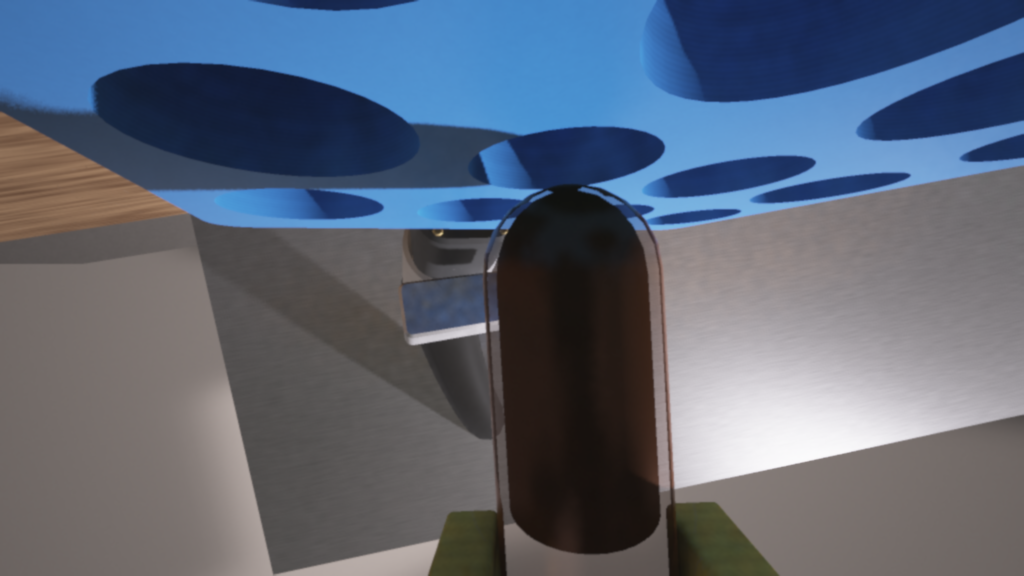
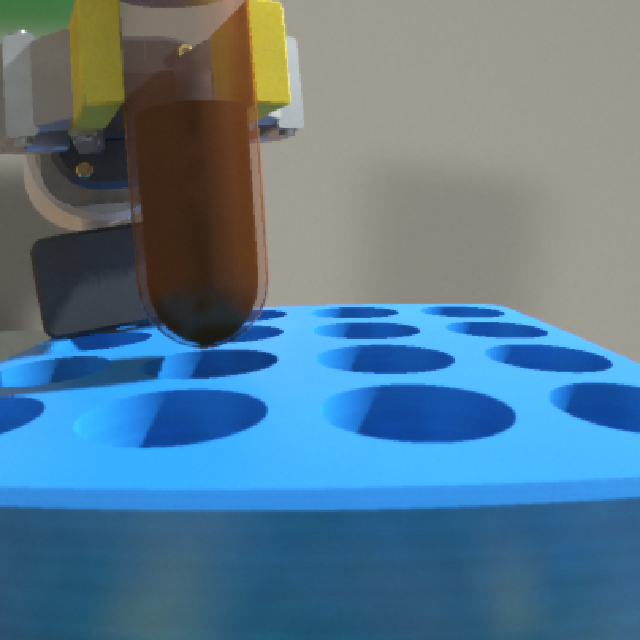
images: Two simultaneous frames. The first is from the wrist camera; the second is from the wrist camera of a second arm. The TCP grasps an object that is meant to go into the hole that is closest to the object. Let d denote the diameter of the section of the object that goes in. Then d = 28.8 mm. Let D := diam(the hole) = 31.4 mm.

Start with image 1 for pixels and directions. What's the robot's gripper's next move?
It's lined up and straight, so push it straight in.
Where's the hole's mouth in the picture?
(562, 165)
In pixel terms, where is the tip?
(564, 188)
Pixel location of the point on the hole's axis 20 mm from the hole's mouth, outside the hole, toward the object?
(569, 286)
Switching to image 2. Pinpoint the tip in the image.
(207, 345)
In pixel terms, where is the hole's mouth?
(208, 362)
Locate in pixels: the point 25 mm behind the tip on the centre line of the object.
(199, 234)
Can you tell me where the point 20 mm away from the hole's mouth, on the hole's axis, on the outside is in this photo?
(202, 273)
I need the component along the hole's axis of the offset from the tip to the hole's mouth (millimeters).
4
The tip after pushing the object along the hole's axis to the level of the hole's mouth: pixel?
(208, 362)
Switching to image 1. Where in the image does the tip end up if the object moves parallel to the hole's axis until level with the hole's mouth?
(563, 165)
